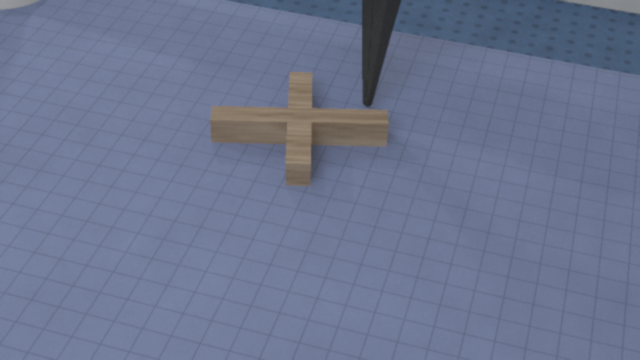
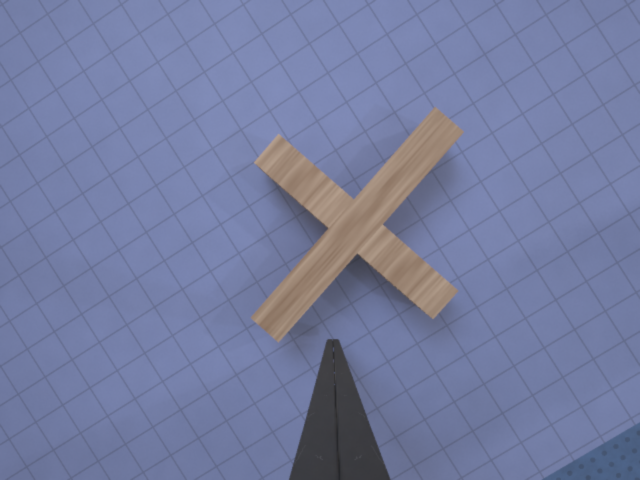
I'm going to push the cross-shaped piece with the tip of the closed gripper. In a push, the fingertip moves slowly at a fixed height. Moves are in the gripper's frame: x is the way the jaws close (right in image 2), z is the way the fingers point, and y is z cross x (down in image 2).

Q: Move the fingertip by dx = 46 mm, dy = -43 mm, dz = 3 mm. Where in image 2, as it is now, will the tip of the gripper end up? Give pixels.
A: [428, 251]

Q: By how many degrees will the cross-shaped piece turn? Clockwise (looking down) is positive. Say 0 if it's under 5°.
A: -23

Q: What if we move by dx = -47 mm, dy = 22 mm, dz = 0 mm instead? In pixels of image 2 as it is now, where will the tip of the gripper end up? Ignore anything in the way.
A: [238, 386]
